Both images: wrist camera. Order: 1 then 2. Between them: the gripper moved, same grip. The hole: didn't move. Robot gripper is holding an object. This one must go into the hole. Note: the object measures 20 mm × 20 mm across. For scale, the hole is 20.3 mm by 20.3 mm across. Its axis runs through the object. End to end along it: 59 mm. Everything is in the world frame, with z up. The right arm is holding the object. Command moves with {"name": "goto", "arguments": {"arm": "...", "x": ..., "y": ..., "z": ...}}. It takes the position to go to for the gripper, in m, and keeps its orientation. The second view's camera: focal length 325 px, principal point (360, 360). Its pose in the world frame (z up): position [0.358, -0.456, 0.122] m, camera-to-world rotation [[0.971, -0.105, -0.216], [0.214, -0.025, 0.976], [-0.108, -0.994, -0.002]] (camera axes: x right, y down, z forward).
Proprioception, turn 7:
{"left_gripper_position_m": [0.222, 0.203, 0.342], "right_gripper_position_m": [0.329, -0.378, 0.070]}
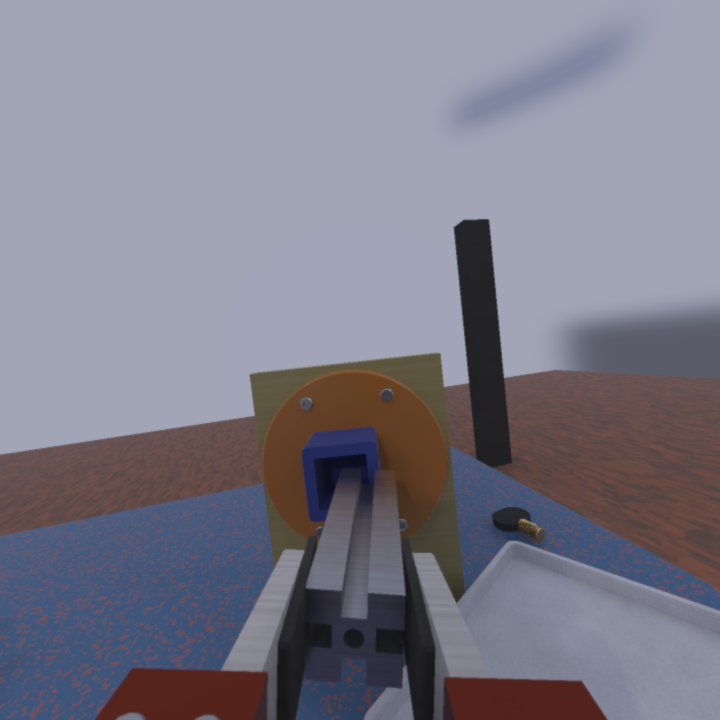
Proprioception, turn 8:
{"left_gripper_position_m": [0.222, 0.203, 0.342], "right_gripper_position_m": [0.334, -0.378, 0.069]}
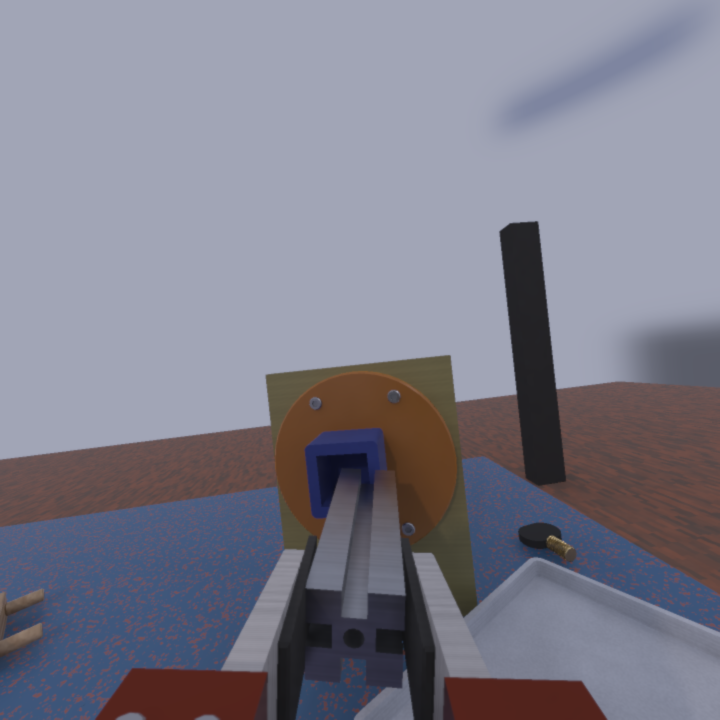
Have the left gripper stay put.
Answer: {"name": "goto", "arguments": {"arm": "left", "x": 0.222, "y": 0.203, "z": 0.342}}
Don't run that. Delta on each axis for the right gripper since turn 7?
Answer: [0.005, 0.000, -0.001]
